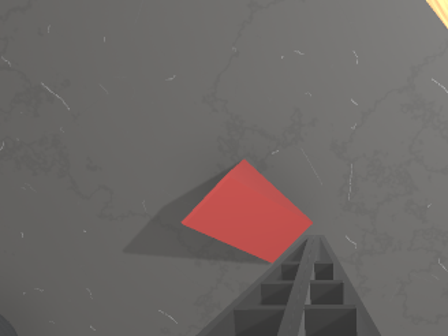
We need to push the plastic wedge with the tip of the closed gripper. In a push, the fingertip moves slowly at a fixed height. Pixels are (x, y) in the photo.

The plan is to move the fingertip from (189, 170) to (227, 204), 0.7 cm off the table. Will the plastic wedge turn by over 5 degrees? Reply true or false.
true
